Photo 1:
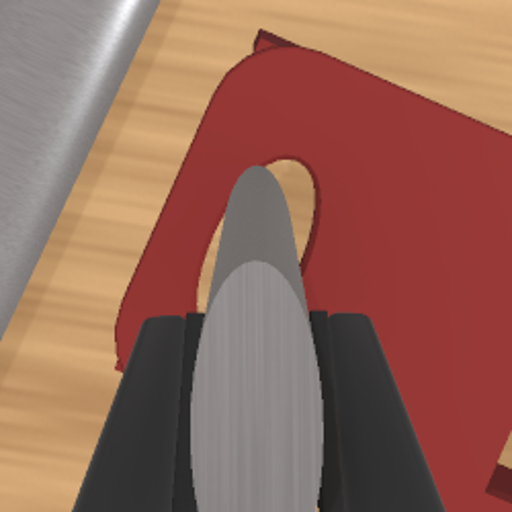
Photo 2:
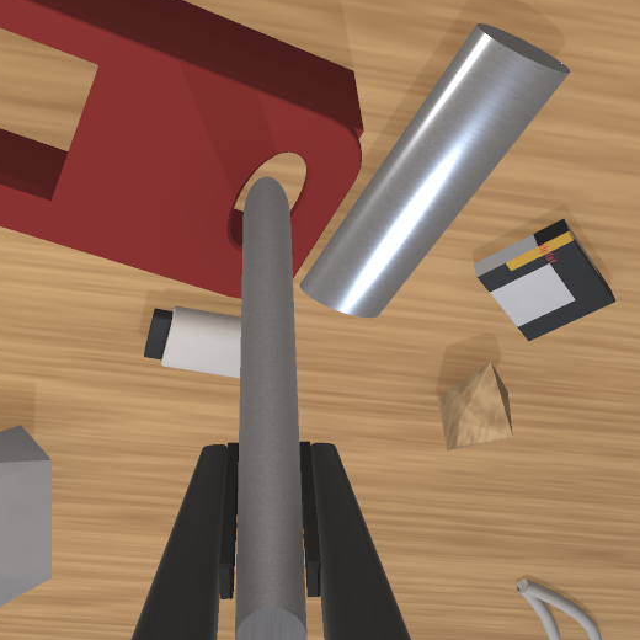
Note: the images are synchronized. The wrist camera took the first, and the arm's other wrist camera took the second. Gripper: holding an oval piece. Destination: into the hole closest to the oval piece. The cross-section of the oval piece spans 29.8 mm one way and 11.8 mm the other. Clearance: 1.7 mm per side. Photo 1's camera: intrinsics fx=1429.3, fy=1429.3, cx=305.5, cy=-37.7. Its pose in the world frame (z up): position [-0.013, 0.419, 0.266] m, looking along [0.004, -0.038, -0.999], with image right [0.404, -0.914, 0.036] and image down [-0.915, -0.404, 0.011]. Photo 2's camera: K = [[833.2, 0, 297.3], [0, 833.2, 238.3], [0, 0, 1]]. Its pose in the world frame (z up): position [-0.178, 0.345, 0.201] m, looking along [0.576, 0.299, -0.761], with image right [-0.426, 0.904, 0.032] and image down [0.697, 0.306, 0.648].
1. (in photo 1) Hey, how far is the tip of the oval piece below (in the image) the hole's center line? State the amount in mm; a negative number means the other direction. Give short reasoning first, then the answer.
Tip at (257, 259), hole at (255, 255)
Gap along the axis ≈ 6.2 mm
Pushed straight in, it lands at (257, 251)
Its miss has a component of 4.0 px up in the image
Scale that way ≈ 6.13 px/mm
Offset = 4.0 / 6.13 = 0.7 mm
So: -0.7
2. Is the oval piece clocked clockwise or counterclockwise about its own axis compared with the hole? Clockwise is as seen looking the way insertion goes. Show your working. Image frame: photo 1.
Across its tip, its midline runs from (220, 260) to (294, 259)
Matched to the hole, that would run from (224, 244) to (291, 274)
So it's rolled about 24° counterclockwise
So: counterclockwise
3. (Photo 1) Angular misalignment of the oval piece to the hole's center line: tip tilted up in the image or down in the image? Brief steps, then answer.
Tip at (257, 259)
50 mm back along its center line: (257, 320)
If it were straight, that would be at (258, 348)
The difference has a component of 27.5 px up in the image
At about 8.07 px/mm, that's 27.5 / 8.07 = 3.4 mm
Its back end leans asin(3.4 / 50) = 4° that way, so its tip points down in the image
So: down
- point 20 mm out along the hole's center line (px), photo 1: (256, 284)
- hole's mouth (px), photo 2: (267, 204)
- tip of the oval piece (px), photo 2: (266, 222)
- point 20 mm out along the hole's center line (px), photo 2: (268, 257)
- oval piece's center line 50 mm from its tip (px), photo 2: (268, 388)
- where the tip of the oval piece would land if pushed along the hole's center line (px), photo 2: (266, 206)
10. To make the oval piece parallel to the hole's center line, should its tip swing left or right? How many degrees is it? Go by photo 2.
0°
